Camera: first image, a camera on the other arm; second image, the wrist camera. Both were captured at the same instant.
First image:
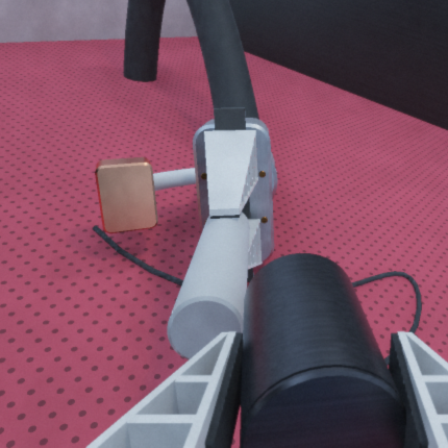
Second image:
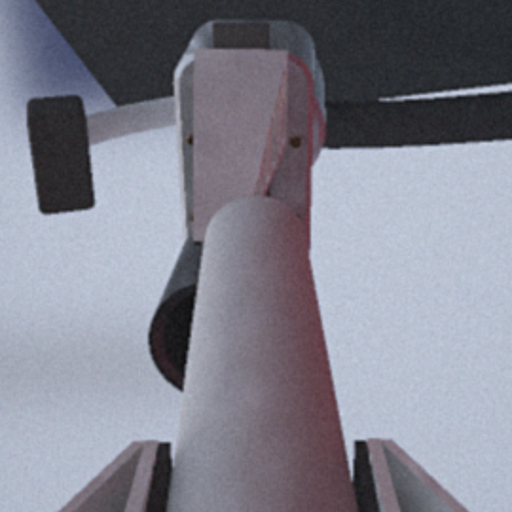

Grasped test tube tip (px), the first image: (205, 331)
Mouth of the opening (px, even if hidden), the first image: (299, 303)
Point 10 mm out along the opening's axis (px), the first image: (296, 287)
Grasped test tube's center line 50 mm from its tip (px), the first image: (218, 270)
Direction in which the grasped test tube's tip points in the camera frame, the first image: [0.13, 0.24, -0.96]
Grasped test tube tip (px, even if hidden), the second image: (255, 242)
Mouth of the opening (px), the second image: (214, 342)
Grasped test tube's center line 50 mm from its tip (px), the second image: (258, 343)
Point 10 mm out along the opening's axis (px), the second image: (209, 362)
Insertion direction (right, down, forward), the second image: [0.03, -0.28, 0.96]
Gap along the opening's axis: 4.8 mm
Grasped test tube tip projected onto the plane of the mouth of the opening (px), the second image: (257, 235)
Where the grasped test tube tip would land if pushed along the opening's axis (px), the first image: (204, 341)

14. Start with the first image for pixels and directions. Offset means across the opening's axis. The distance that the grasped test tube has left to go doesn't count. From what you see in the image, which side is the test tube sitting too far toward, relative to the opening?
The left

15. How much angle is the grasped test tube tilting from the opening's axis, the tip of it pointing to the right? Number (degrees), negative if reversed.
-1

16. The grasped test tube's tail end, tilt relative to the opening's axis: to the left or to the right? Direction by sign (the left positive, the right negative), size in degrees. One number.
-1

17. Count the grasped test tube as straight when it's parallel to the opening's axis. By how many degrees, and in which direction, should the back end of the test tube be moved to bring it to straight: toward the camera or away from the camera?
5°, toward the camera

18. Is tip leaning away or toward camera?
toward

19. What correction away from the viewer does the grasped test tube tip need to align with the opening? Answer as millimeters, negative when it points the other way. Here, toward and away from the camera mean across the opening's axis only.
-12.6
